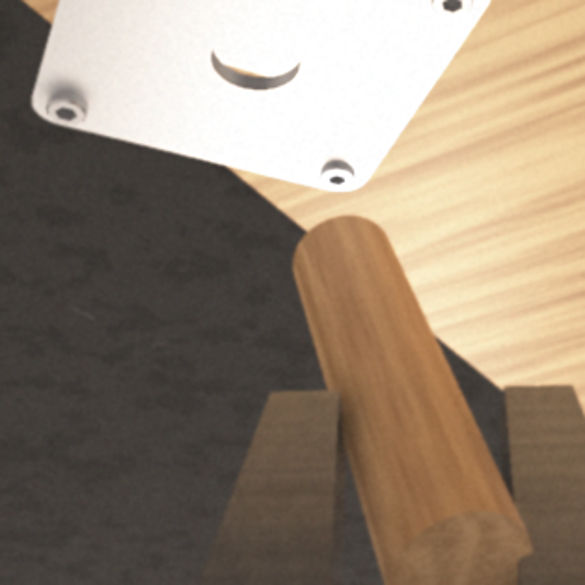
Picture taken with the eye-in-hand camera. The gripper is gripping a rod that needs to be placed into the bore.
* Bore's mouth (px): (256, 61)
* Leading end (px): (342, 259)
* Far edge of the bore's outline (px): (255, 91)
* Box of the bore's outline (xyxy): [210, 30, 301, 91]
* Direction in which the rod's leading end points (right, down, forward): [-0.28, -0.34, 0.90]
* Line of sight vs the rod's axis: 33°
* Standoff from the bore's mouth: 32.6 mm
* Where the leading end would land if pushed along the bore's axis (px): (350, 78)
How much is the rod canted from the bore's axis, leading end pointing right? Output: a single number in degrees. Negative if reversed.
-11
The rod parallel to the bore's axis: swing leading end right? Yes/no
Yes
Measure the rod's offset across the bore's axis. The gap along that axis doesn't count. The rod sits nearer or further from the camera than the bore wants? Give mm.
Further, 2.2 mm.
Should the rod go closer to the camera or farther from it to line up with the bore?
Closer
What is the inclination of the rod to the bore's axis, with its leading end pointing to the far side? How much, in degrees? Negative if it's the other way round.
28
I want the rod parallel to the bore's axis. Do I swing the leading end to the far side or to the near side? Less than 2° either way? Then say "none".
Near side
